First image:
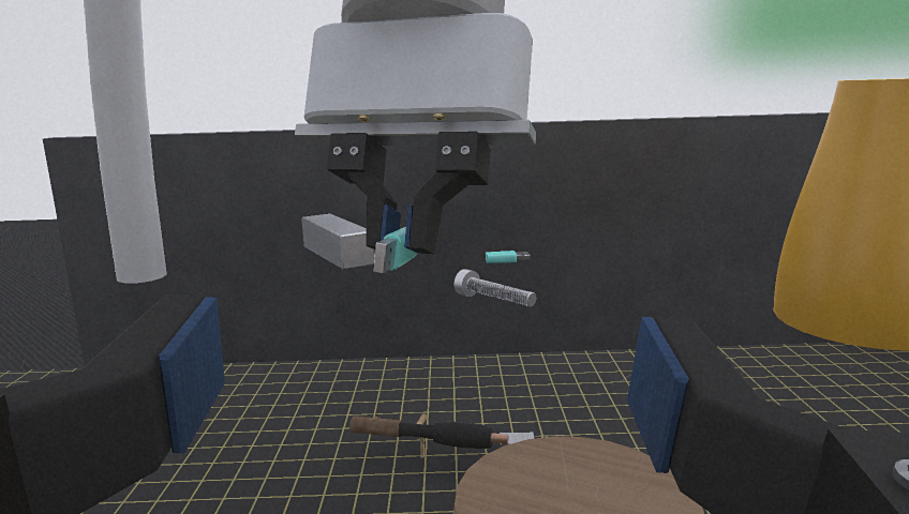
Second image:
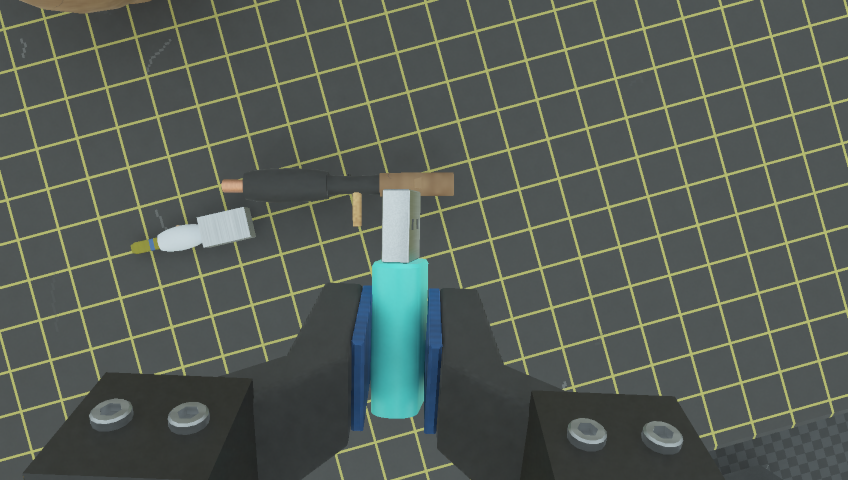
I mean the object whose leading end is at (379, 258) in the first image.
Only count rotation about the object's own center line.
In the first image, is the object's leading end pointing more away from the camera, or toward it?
Toward
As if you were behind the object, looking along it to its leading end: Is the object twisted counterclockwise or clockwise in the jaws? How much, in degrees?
9 degrees counterclockwise
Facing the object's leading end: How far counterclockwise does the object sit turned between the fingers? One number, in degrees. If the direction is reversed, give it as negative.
-9
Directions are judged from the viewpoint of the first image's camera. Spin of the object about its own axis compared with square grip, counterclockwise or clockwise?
Clockwise
